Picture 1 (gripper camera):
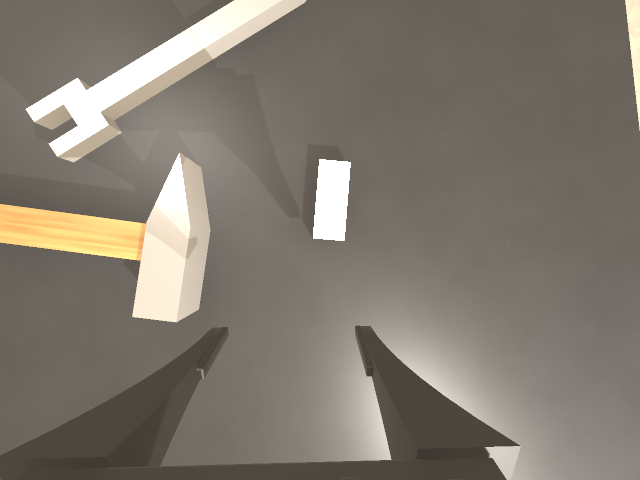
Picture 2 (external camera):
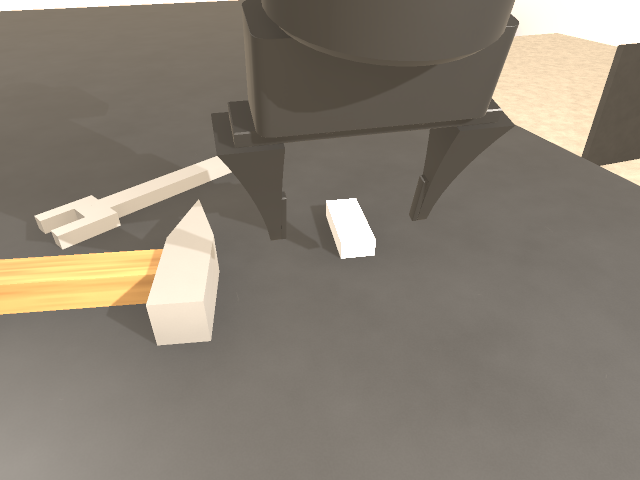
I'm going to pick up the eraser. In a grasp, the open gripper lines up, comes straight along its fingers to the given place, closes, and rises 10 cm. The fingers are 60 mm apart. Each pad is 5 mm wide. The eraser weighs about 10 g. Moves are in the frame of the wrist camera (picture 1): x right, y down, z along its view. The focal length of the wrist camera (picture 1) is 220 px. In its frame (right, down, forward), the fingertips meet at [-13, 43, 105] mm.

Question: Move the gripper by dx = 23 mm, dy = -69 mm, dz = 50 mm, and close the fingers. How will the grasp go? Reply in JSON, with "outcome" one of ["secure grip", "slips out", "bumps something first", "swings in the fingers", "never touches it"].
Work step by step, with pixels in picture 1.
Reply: Open fingertips: [291, 202] and [376, 203]
Their height above the table: 4 mm
Way in: clear.
The fingers overlap it by 9 mm from their tips.
Width at the pads: 21 mm
Once gripped, the pads press on it head-on.
Weight: about 10 g
Center of mass: [331, 201]
The pads can hold that.
Answer: {"outcome": "secure grip"}
